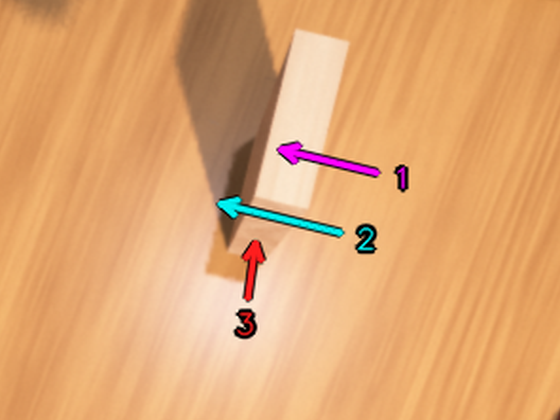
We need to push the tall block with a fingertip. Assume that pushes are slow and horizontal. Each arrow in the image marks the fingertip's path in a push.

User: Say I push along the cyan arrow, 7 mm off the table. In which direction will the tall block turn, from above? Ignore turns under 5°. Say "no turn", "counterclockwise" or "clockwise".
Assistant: clockwise
